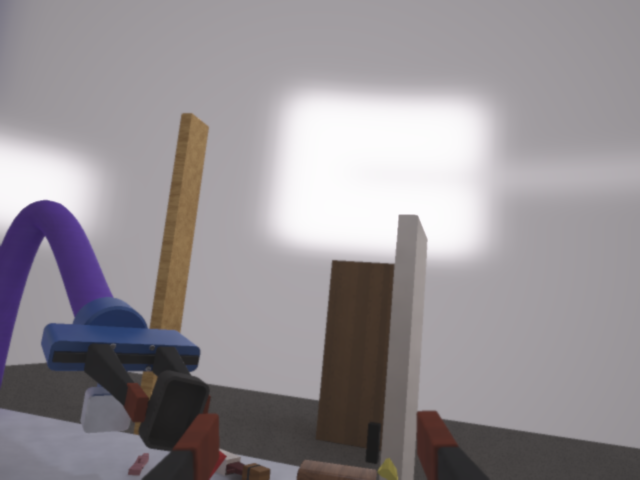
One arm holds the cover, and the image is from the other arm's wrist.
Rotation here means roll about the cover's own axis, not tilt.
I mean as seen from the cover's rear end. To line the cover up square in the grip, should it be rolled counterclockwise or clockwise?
clockwise
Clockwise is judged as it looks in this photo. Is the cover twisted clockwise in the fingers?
yes
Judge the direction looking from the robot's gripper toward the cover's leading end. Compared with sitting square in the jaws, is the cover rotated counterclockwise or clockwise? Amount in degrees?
counterclockwise, 11.3°
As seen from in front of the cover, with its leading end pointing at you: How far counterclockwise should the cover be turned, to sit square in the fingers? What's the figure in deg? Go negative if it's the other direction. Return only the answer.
11.3
